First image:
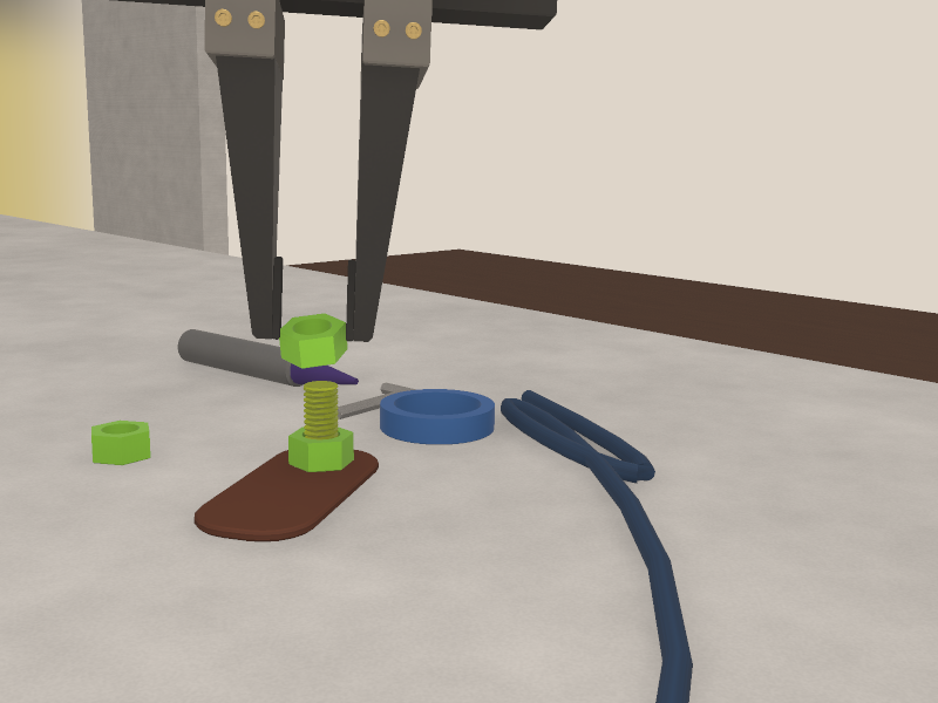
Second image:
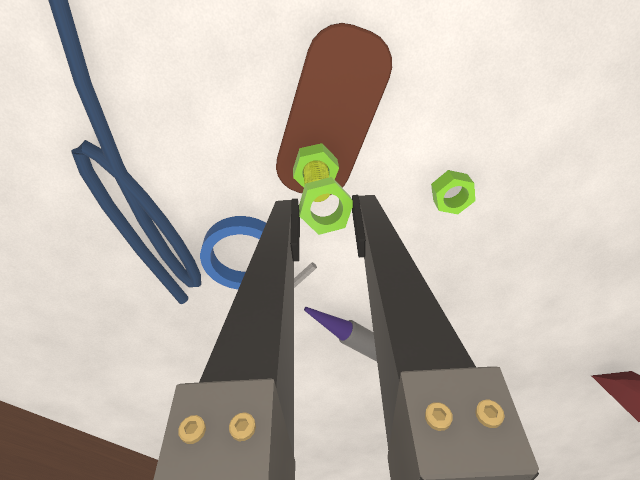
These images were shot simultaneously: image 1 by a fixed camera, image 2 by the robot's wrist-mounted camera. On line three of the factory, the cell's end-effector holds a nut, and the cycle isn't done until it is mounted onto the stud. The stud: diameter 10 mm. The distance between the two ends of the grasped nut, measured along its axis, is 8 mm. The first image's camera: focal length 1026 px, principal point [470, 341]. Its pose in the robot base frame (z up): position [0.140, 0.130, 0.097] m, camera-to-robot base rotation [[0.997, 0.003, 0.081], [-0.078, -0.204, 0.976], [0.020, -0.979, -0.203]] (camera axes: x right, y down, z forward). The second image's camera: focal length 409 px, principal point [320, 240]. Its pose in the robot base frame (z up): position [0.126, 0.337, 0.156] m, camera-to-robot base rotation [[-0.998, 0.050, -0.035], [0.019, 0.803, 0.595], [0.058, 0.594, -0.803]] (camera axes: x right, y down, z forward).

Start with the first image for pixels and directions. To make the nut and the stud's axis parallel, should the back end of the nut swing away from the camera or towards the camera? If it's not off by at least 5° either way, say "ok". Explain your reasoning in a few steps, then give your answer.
If it were straight, the nut would be seen about 78° from end-on
It's seen about 64° from end-on
Its back end leans 78 - 64 = 14° towards the camera, so its leading end points away from the camera
So: away
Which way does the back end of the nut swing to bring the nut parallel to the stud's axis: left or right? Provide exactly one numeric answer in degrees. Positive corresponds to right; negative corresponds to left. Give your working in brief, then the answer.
Leading end at [315, 354]
10 mm back along its center line: [311, 321]
If it were straight, that would be at [314, 319]
The difference has a component of 2.9 px left
At about 3.68 px/mm, that's 2.9 / 3.68 = 0.8 mm
Its back end leans asin(0.8 / 10) = 5° that way, so its leading end points right
So: +5
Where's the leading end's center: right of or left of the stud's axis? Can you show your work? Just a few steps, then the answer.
Leading end at [315, 354], stud at [320, 384]
Gap along the axis ≈ 8.9 mm
Pushed straight on, it lands at [315, 385]
Its miss has a component of 5.4 px left
Scale that way ≈ 3.61 px/mm
Offset = 5.4 / 3.61 = 1.5 mm
So: left
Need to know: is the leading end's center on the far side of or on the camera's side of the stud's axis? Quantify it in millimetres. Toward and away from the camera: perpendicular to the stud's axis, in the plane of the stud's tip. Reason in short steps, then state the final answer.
The first image: leading end at [315, 354], stud at [320, 384]
The second image: leading end at [323, 201], stud at [318, 191]
Let g be the gap along the axis, d the offset away from the first image's camera, and s the offset to the right in the first image
s ≈ -1.5 mm
In the first image it looks 8.5 mm out along the axis: 0.97 g + 0.24 d = 8.5
In the second image it looks 3.9 mm out along the axis: 0.5 g + 0.87 d = 3.9
Solving: g = 8.9 mm, d = -0.6 mm
So: 0.6 mm to the camera's side
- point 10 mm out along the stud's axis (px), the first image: [320, 349]
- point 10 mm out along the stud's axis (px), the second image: [319, 205]
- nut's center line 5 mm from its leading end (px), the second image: [325, 206]
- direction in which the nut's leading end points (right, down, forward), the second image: [-0.12, -0.38, 0.92]
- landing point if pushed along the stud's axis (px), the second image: [322, 189]
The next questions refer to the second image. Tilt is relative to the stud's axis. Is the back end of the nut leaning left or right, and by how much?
Right, 5°
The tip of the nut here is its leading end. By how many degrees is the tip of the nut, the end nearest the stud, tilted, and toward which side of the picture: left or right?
5° to the left
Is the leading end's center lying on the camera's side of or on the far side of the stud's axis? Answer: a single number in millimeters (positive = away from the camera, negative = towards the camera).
-0.6
